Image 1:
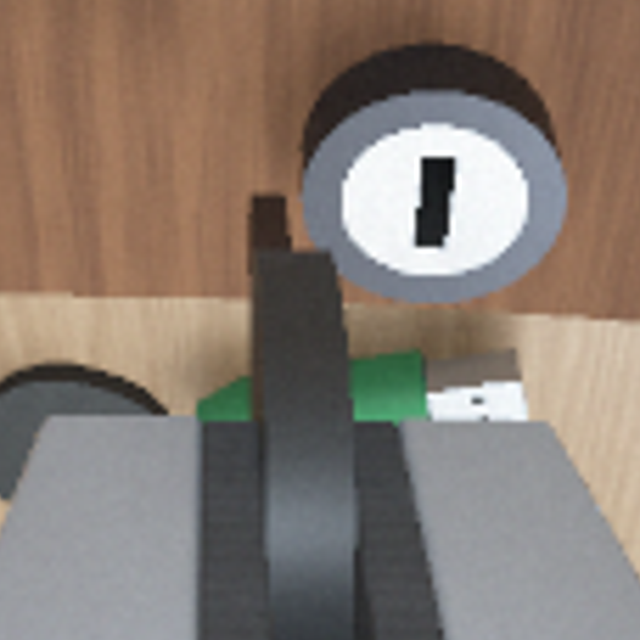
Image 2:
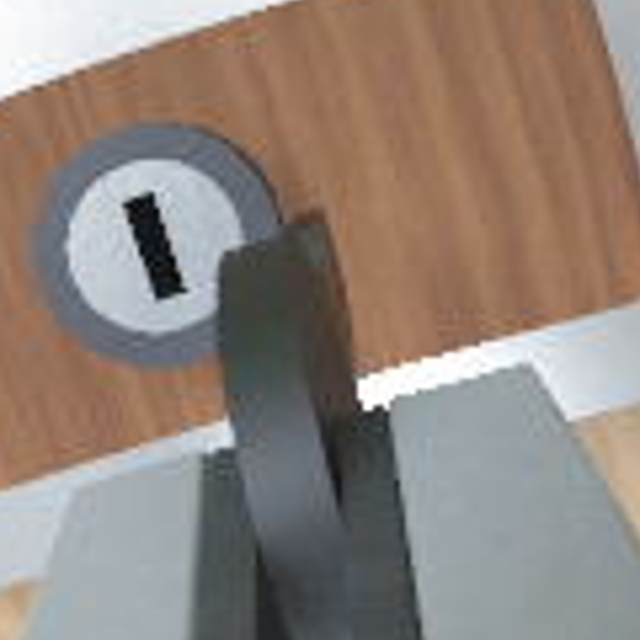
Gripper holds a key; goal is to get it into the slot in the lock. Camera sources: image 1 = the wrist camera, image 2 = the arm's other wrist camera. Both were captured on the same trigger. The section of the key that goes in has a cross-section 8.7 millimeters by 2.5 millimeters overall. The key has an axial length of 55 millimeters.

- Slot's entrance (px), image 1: [434, 203]
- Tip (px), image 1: [264, 235]
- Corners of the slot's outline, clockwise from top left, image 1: [422, 155], [457, 158], [445, 248], [412, 246]
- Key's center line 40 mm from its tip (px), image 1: [289, 529]
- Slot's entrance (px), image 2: [154, 246]
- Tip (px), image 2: [312, 227]
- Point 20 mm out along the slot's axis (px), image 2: [121, 272]
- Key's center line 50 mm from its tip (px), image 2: [344, 618]
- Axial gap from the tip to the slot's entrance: 8 mm
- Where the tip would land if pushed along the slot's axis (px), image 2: [312, 220]
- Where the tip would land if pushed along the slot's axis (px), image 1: [267, 176]
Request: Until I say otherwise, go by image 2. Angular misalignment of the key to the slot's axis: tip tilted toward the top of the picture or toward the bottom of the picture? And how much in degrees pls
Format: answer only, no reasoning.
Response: Up, 16 degrees
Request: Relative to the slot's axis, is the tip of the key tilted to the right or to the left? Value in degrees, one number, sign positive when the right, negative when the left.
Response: -2
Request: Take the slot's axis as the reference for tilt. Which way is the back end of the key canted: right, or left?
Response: It's canted right.
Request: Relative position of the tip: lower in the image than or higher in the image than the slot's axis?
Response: Higher
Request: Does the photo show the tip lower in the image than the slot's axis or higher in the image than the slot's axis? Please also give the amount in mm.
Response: Higher, 2 mm
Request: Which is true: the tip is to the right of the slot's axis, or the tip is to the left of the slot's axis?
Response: Right
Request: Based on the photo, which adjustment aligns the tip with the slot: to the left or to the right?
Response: Left
